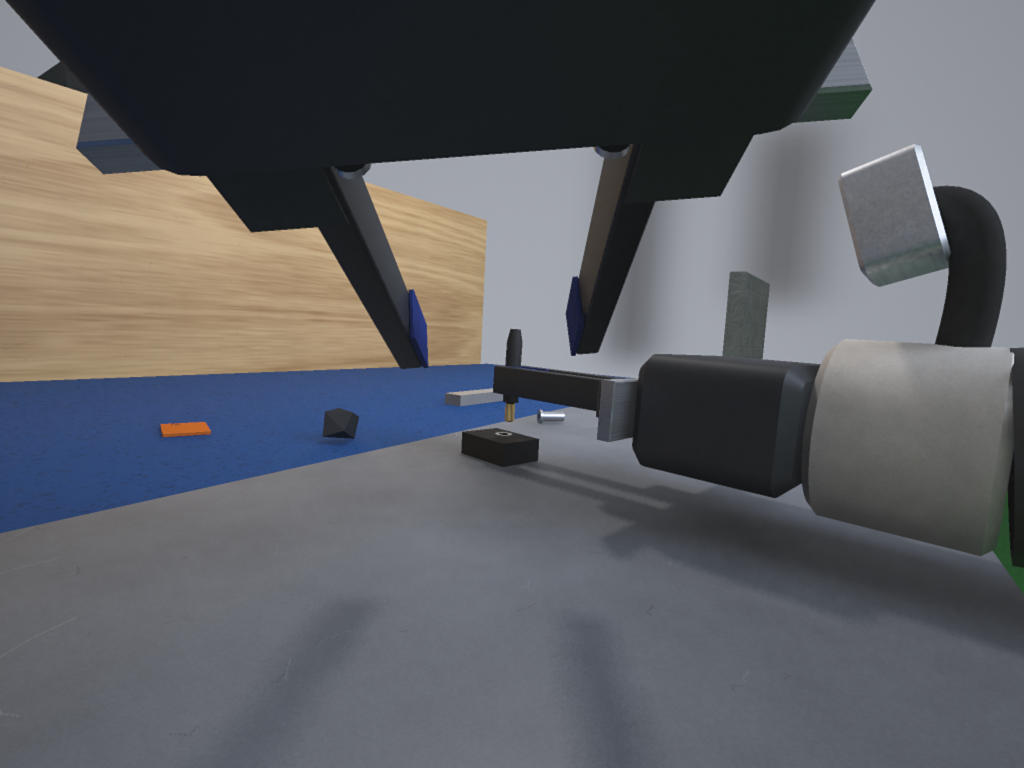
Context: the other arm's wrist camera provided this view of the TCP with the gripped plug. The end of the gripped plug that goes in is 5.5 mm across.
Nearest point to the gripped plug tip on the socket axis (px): (504, 421)
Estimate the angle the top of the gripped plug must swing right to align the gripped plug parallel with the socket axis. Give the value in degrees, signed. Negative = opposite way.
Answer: -1
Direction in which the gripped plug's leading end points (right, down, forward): [-0.07, 0.99, 0.10]
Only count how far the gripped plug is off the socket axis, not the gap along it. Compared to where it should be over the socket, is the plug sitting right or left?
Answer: right
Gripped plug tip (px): (509, 421)
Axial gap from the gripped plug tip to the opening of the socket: 7.1 mm
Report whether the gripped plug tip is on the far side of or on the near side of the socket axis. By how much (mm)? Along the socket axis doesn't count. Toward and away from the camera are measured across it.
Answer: Can't tell exactly from this view: probably between 10.0 mm to the near side and 3.0 mm to the far side. I'd look again from closer, or from another side.
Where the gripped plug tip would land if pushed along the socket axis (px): (508, 433)
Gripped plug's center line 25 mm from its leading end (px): (512, 377)
